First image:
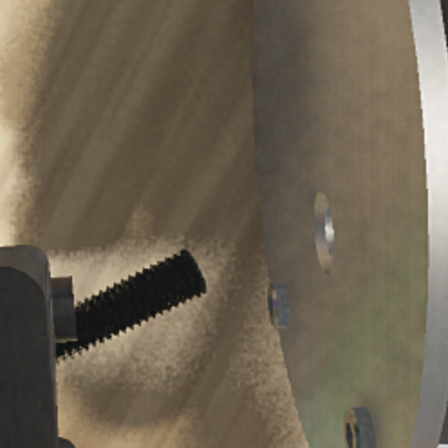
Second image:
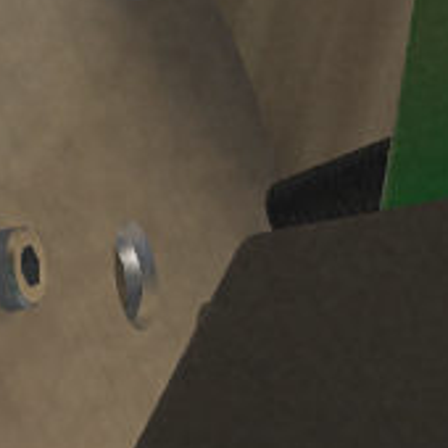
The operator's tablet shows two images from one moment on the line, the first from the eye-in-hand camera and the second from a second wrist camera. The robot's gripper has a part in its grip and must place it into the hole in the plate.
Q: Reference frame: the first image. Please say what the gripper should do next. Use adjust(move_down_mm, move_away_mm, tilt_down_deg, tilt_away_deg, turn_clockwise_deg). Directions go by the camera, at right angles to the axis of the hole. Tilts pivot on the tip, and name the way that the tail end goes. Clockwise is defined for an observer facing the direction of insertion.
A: adjust(-3.3, -1.1, -22, 5, 0)
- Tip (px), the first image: [195, 270]
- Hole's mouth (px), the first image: [323, 232]
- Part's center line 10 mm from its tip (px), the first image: [119, 308]
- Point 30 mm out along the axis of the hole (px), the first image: [63, 251]
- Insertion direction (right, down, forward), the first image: [1.00, -0.07, -0.05]
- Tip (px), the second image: [286, 214]
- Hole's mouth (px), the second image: [136, 275]
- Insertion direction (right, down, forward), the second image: [-0.97, 0.20, 0.11]
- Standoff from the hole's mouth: 15 mm
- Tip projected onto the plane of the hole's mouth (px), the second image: [122, 244]
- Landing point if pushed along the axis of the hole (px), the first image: [323, 261]
